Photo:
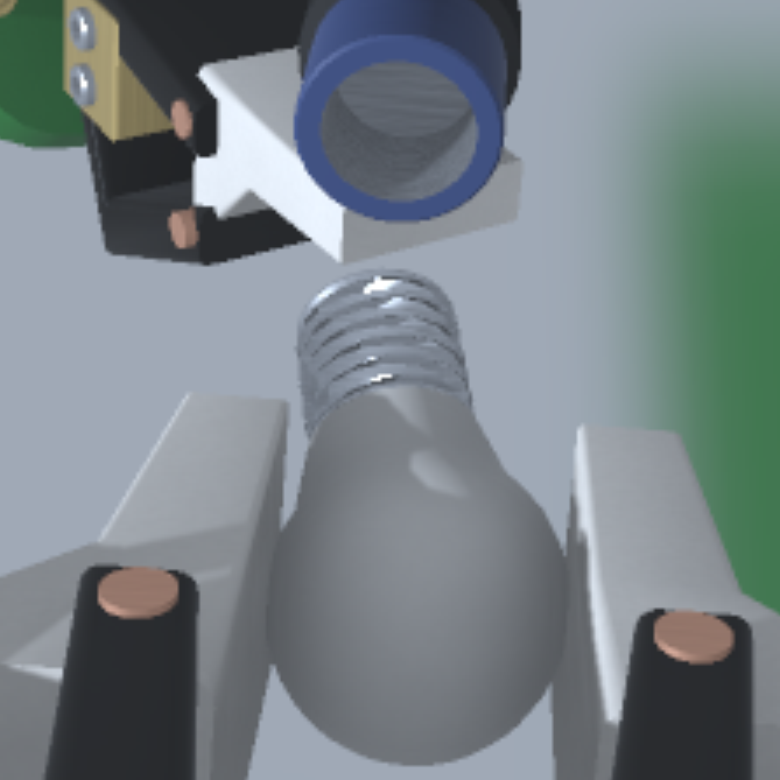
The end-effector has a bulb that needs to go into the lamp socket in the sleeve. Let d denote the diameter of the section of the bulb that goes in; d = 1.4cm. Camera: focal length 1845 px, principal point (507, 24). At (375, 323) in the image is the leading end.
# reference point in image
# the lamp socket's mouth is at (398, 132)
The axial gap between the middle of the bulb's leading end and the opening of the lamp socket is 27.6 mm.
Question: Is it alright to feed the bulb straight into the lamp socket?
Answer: No. Swing the bulb's rear end 12° left and 11° to the near side, pivoting on its leading end. Move the bulb 4.2 mm to the near side. Then slide it straight in.

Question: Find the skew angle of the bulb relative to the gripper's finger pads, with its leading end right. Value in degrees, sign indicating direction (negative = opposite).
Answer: -11
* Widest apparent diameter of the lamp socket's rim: 157 px
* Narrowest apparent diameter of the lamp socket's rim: 138 px
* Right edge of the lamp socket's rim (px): (476, 143)
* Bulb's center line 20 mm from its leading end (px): (403, 508)
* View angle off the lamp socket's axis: 27°
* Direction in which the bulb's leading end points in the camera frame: [-0.17, -0.58, 0.79]
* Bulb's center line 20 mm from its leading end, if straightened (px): (354, 468)
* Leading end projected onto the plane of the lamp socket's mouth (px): (397, 170)
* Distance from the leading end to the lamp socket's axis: 4.2 mm
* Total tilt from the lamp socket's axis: 16°
